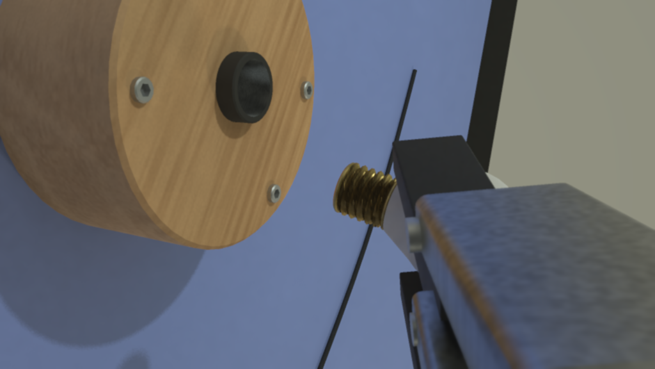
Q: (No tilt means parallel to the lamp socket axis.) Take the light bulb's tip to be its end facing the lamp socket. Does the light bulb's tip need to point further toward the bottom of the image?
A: Yes

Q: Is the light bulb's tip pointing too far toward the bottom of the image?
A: No

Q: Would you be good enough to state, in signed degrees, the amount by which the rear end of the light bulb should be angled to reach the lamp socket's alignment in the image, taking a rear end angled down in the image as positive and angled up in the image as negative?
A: -12°

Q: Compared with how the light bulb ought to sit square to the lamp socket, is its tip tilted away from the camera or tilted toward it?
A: Toward it

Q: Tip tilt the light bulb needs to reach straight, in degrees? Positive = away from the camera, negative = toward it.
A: +5°

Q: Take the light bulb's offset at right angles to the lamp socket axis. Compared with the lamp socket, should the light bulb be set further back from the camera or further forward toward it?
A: Further forward

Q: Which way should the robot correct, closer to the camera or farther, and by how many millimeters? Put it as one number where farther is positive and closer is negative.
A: -5.2 mm

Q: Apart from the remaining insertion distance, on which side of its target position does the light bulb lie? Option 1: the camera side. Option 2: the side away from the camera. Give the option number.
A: 2

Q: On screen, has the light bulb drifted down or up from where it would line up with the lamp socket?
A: Down

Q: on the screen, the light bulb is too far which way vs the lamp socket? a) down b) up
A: a

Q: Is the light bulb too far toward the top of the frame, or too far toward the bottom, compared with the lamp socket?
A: Too far toward the bottom
